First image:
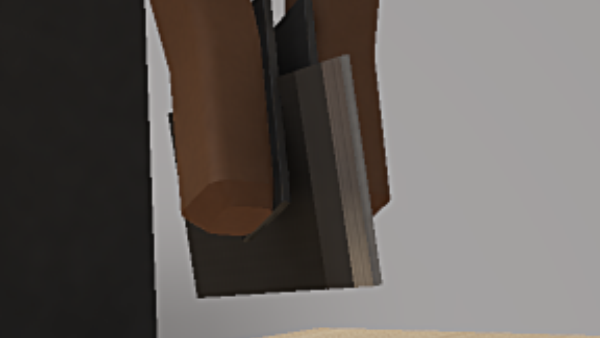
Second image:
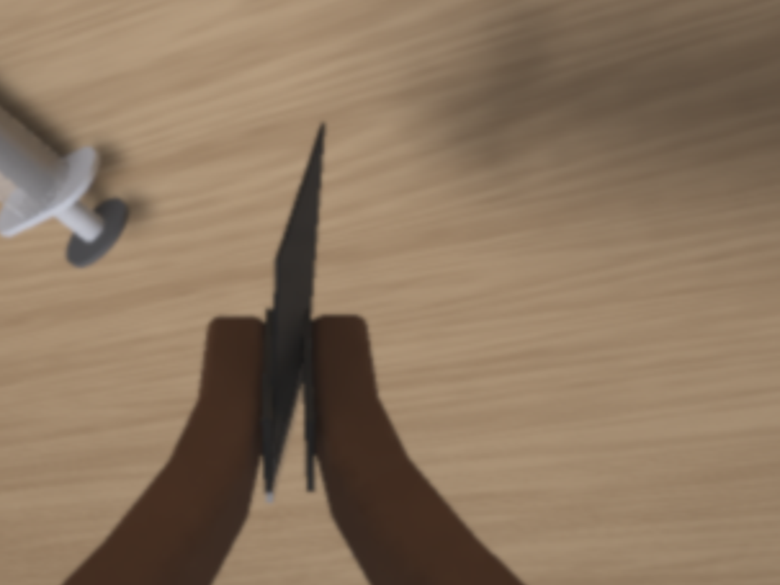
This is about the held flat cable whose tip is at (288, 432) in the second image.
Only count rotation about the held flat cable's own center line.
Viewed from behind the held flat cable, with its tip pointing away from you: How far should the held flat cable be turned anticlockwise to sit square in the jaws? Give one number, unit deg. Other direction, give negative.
+14.0
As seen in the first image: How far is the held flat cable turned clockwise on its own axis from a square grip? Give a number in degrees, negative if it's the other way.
-14.0
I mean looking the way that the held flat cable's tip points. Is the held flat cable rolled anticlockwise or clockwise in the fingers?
clockwise
